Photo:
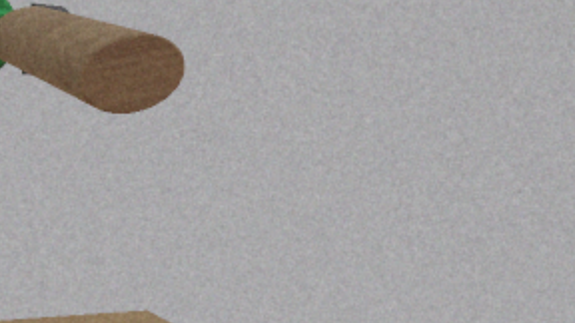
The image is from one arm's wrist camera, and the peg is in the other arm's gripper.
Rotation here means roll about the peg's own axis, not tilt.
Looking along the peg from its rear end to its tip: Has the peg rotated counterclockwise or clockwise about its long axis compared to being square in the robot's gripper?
Clockwise
